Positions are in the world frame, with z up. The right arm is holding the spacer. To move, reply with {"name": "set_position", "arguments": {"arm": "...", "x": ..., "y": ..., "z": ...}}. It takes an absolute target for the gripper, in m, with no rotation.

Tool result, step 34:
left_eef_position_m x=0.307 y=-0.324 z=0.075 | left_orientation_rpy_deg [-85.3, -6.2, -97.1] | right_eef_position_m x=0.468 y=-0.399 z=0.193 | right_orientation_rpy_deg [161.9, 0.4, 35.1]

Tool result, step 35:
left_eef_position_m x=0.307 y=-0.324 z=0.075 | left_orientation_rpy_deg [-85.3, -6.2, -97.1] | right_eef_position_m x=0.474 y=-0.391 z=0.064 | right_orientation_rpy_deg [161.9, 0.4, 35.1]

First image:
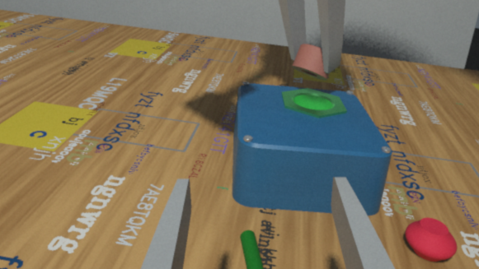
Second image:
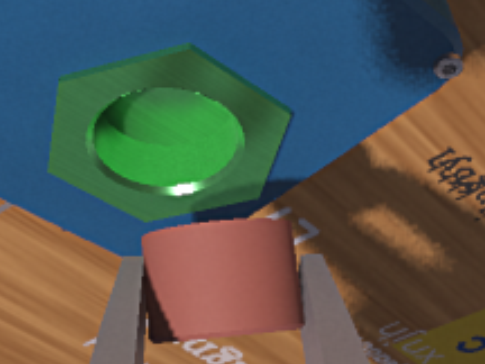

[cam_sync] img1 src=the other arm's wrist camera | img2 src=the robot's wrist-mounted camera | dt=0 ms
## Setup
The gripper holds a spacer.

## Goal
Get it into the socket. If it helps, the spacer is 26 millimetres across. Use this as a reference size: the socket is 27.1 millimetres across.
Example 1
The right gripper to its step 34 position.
{"name": "set_position", "arguments": {"arm": "right", "x": 0.468, "y": -0.399, "z": 0.193}}
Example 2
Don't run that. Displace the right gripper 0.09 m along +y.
{"name": "set_position", "arguments": {"arm": "right", "x": 0.474, "y": -0.301, "z": 0.064}}
